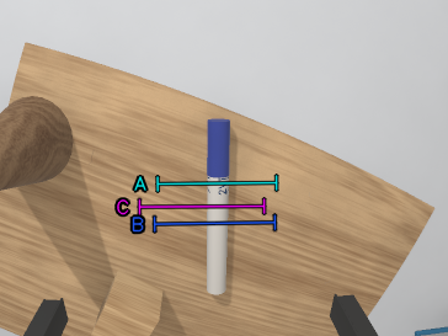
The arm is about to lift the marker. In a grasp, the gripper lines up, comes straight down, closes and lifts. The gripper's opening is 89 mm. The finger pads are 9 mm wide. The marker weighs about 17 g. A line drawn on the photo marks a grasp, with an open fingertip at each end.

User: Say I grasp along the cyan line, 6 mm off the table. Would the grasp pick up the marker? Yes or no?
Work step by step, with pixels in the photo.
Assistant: Open fingertips: (157, 184) and (276, 182)
Way in: clear.
The fingers overlap it by 10 mm from their tips.
Width at the pads: 15 mm
Once gripped, the pads press on it head-on.
Weight: about 17 g
Center of mass: (217, 212), 22 mm horizontally from the middle of where it's gripped
The pads can hold that.
Answer: Yes
